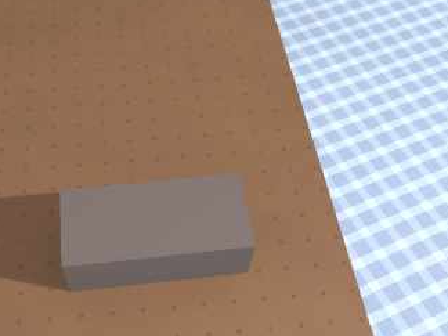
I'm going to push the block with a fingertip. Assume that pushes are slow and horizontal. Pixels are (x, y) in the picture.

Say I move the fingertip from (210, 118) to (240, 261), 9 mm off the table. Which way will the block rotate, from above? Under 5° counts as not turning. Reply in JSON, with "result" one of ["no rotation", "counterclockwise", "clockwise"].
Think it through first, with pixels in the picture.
In the picture, it goes mostly down.
The center of mass is at (155, 232).
The push's line passes right of the center of mass.
Pushing down, right of the center of mass, turns it clockwise.
Answer: {"result": "clockwise"}
